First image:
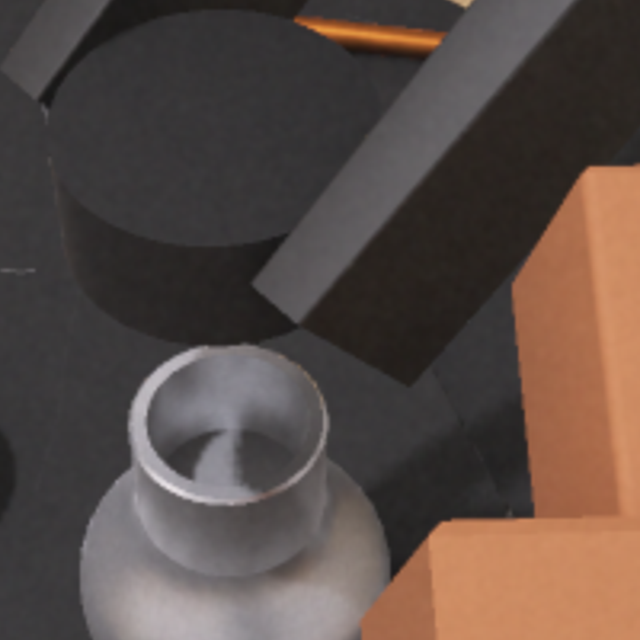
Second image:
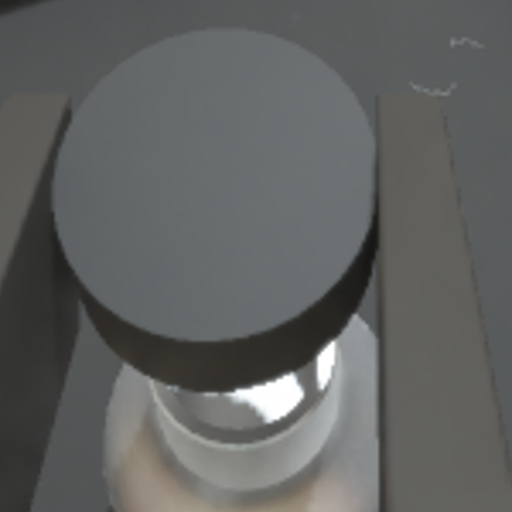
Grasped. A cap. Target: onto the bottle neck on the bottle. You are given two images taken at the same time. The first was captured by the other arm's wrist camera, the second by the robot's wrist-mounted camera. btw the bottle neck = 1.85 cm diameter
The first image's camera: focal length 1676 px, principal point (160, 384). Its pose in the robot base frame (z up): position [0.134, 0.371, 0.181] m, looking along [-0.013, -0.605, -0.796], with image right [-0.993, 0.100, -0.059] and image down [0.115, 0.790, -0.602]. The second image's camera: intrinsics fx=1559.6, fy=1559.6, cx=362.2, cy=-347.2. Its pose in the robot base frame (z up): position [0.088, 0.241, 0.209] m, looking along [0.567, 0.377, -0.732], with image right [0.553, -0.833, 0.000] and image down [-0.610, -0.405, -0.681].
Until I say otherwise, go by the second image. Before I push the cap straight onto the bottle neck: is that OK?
Yes. It's lined up and straight, so push it straight on.
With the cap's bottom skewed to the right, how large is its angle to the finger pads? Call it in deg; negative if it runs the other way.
0
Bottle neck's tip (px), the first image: (227, 418)
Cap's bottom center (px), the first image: (218, 226)
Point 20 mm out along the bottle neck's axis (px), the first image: (220, 277)
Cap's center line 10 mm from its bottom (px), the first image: (214, 136)
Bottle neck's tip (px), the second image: (241, 344)
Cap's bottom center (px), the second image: (225, 234)
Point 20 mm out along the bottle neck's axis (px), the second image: (228, 261)
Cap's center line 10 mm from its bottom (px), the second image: (217, 182)
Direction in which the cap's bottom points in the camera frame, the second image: [0.00, 0.68, 0.73]
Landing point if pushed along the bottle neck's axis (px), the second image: (243, 346)
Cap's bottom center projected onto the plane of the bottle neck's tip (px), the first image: (227, 416)
